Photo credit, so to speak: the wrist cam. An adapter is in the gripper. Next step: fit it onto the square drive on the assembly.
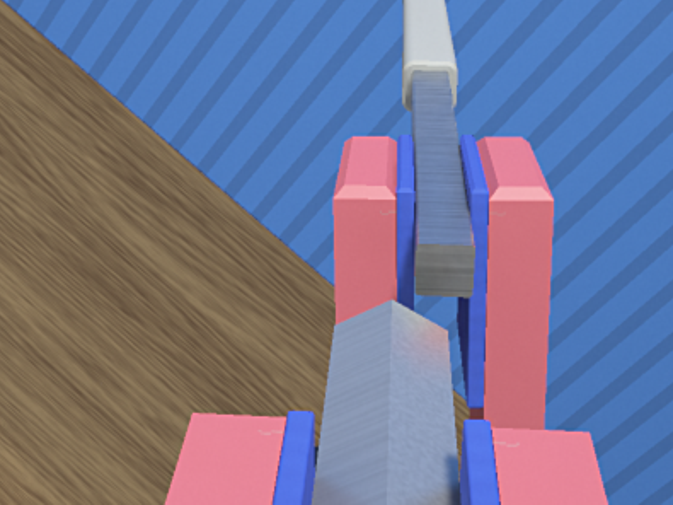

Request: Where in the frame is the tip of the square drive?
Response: [444, 270]

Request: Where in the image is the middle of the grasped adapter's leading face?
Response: [389, 354]

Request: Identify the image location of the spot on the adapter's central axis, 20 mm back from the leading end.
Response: [386, 493]

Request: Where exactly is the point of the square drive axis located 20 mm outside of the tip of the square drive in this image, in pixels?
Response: [453, 382]

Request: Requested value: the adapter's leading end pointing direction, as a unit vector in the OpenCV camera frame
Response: [0.07, -0.32, 0.95]

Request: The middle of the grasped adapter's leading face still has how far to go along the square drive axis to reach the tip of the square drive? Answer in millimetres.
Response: 7.4 mm

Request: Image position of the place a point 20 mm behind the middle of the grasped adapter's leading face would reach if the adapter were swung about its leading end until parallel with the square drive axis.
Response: [386, 493]

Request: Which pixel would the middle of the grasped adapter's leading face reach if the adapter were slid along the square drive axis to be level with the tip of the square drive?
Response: [390, 315]

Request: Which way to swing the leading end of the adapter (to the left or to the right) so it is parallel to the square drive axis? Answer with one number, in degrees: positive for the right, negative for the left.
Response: 0

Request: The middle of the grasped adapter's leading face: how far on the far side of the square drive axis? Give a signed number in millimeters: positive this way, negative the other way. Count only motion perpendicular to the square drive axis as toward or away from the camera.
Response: +5.5

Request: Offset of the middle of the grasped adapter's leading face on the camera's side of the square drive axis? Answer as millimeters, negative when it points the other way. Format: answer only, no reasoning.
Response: -5.5

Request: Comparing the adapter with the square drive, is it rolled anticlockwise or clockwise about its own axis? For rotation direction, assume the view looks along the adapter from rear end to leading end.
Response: anticlockwise

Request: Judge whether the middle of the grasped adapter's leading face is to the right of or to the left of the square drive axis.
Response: left

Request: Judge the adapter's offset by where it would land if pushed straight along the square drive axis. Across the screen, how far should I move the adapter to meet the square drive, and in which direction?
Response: 6.0 mm to the right
